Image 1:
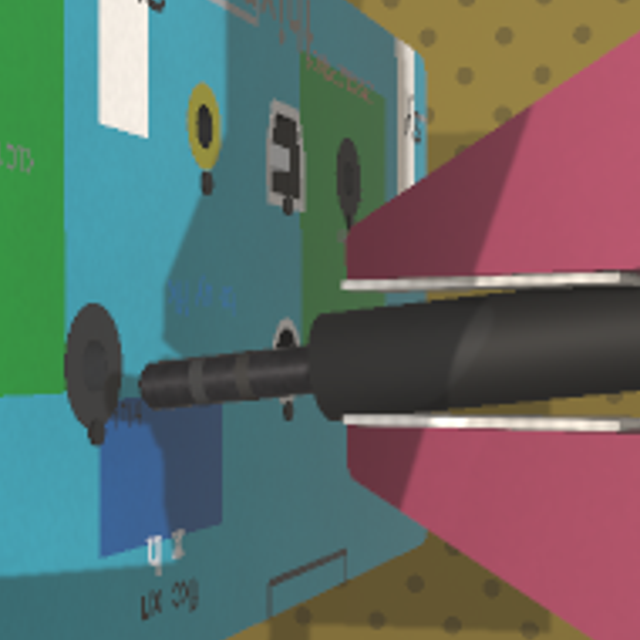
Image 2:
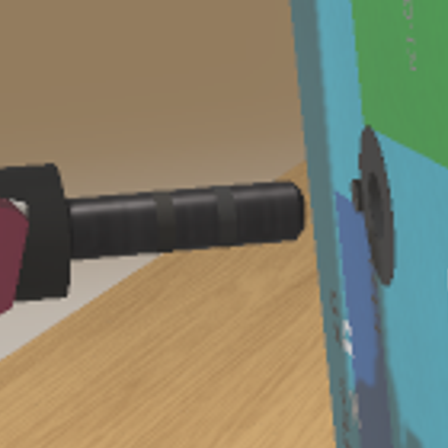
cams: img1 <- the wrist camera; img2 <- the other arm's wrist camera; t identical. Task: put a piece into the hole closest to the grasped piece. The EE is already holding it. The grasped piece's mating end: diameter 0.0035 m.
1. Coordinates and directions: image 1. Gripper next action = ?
Swing the piece's back end 6 degrees toward the bottom of the picture and 3 degrees further from the camera, pivoting on its tip. Shift the piece 1 mm toward the top of the picture. Then guide it straight in.
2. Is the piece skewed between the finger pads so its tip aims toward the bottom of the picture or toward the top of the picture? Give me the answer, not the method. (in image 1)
Down
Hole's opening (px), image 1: (94, 366)
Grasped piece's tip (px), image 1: (147, 386)
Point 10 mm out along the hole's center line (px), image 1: (223, 365)
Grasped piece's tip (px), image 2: (300, 209)
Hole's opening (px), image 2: (377, 206)
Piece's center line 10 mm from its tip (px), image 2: (128, 224)
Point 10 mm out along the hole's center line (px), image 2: (203, 228)
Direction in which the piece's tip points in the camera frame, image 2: [0.97, -0.09, 0.23]
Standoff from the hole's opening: 4 mm
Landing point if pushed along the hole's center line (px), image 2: (371, 200)
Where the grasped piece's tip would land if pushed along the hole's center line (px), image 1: (93, 386)
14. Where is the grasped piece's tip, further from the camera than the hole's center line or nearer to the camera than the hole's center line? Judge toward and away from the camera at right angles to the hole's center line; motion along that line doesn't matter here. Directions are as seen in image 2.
Further
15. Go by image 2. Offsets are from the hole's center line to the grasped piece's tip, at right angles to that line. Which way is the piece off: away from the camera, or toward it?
away
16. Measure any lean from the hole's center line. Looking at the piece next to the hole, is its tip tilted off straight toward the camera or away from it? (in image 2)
Its tip is tilted off away from the camera.
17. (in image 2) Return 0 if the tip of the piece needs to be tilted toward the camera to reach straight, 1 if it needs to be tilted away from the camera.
0
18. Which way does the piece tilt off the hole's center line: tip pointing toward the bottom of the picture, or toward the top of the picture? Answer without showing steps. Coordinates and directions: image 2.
Down
